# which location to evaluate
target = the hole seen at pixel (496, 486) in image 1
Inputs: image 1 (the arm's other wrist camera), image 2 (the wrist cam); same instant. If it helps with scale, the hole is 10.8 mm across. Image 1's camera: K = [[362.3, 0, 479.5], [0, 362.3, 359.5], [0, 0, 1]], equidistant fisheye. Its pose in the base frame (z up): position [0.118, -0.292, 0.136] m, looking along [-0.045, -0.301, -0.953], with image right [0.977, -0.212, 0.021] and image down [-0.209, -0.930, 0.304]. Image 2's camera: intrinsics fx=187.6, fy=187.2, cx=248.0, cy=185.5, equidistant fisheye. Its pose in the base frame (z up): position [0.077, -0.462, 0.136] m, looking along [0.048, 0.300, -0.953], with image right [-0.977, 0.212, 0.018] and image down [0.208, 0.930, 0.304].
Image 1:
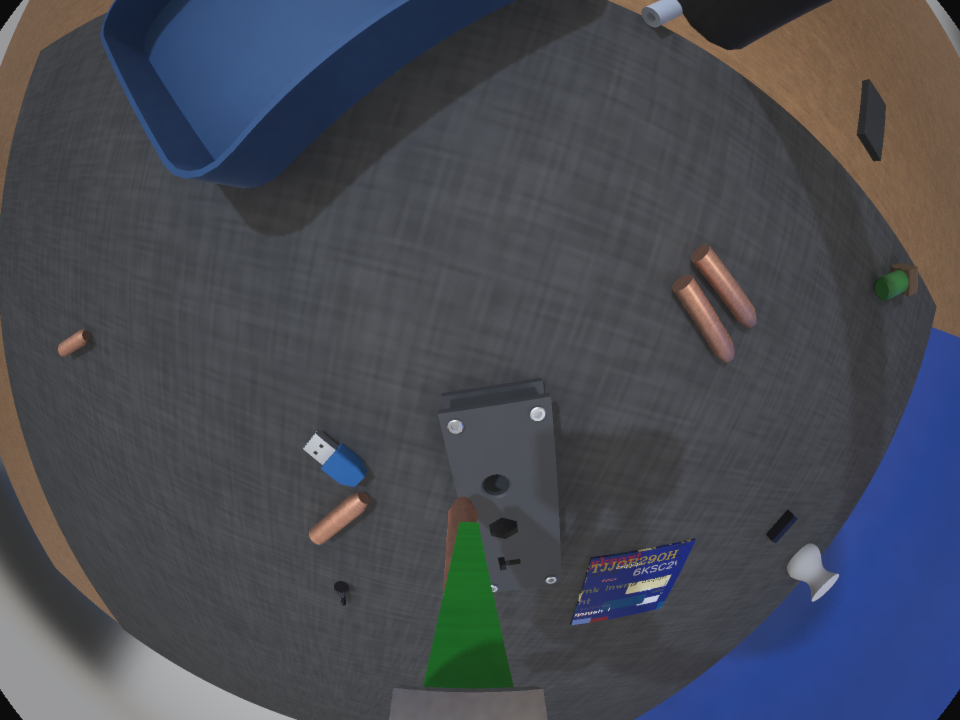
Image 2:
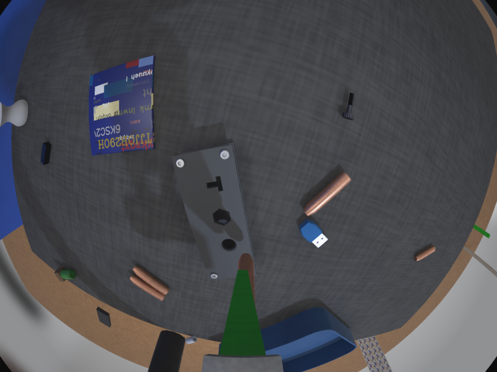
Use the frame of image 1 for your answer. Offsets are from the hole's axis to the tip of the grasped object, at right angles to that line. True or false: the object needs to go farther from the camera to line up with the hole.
True
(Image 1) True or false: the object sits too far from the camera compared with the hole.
False
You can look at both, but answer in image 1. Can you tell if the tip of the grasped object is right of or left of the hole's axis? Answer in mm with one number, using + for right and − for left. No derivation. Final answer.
-13
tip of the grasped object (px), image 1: (463, 503)
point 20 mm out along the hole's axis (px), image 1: (499, 519)
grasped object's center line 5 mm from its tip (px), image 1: (462, 511)
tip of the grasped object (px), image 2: (246, 256)
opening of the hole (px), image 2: (228, 245)
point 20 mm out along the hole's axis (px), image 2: (226, 262)
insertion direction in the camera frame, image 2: [-0.02, -0.30, 0.95]
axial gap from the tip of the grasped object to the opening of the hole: 12 mm
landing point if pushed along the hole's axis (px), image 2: (245, 246)
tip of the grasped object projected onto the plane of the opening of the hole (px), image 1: (463, 484)
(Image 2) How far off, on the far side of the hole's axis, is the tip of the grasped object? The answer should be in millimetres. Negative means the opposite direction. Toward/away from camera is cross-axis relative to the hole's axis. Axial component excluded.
0
